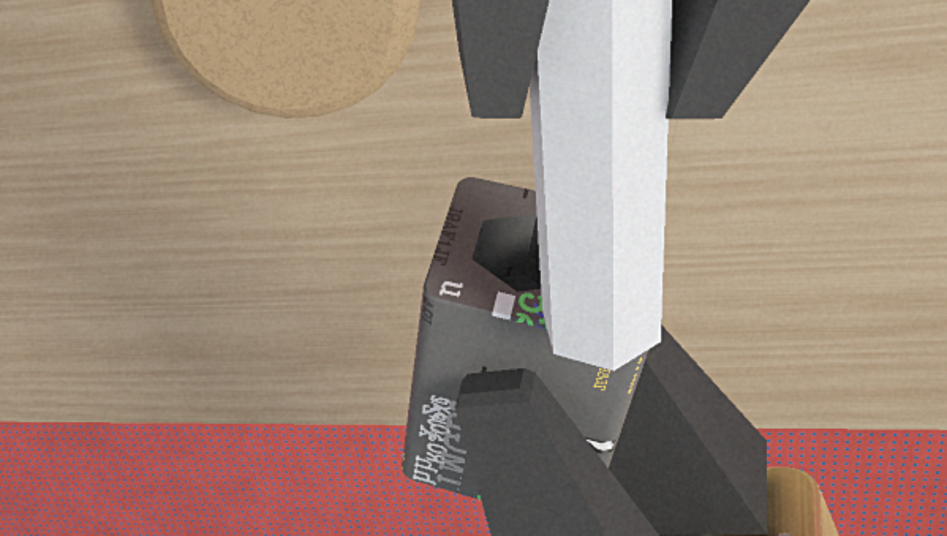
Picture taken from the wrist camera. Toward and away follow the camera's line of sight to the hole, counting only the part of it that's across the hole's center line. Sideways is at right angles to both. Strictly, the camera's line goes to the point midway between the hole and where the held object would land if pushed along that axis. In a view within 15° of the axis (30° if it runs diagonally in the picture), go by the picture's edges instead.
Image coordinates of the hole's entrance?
[527, 251]
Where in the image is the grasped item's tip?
[599, 325]
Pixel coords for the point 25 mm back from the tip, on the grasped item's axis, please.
[598, 197]
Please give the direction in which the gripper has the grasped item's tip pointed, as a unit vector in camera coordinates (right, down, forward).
[0.18, 0.79, 0.59]
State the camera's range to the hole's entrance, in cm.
18.1 cm
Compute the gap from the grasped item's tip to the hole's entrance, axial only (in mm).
4.0
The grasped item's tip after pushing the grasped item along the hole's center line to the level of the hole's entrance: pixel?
[594, 342]
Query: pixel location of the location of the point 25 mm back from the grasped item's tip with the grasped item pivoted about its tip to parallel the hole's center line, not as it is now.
[635, 203]
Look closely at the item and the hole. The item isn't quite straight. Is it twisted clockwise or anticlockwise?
anticlockwise
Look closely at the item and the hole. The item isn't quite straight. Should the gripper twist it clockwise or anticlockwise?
clockwise
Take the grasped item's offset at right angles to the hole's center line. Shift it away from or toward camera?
Away
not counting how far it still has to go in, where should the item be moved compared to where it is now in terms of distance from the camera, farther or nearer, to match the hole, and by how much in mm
farther, 15.9 mm
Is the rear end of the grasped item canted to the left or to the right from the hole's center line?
left
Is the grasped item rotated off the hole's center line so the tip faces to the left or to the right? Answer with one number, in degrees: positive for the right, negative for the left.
11
